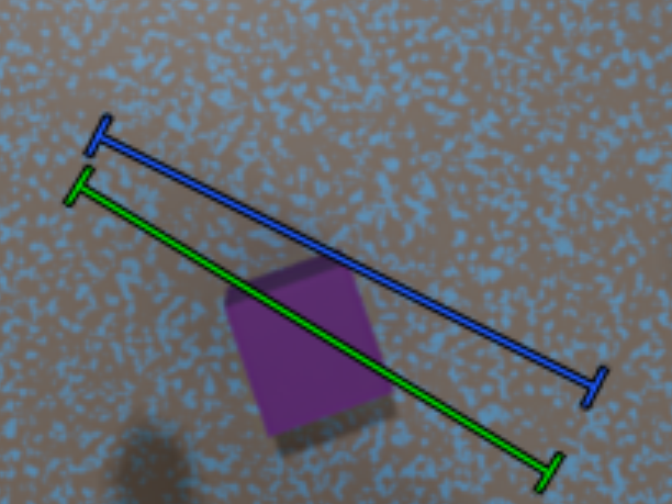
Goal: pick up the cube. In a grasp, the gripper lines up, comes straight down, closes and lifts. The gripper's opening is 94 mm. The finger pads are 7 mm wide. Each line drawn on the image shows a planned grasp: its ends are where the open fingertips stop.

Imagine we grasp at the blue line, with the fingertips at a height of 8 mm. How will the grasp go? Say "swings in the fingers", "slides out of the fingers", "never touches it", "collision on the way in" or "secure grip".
slides out of the fingers
